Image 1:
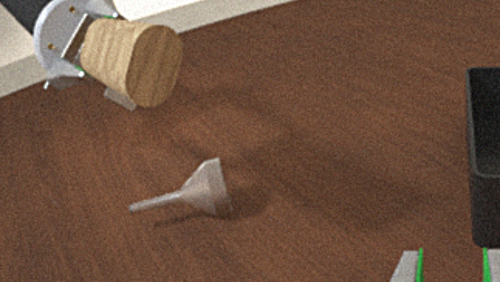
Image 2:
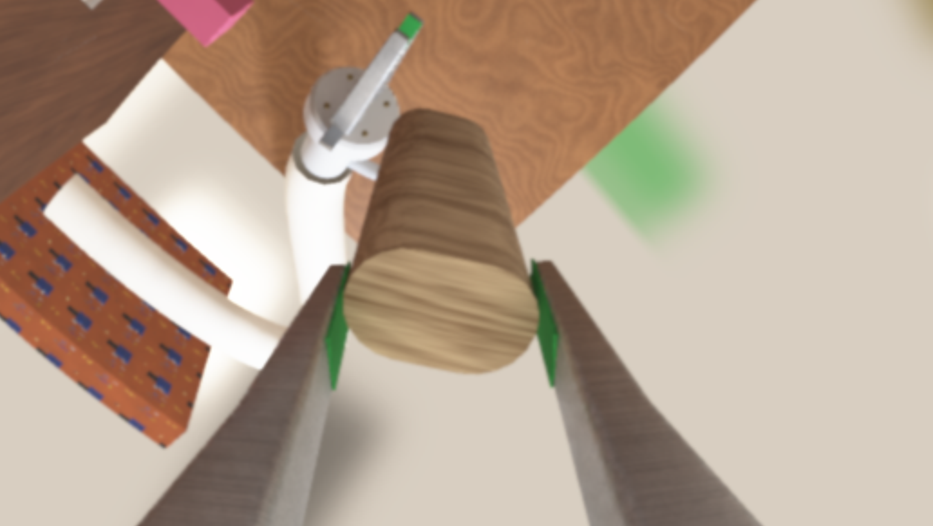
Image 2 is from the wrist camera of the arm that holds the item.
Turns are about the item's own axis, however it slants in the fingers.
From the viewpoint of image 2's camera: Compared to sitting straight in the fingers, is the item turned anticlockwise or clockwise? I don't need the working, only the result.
Clockwise

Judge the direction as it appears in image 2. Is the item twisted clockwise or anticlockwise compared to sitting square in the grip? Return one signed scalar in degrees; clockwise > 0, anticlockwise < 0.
15
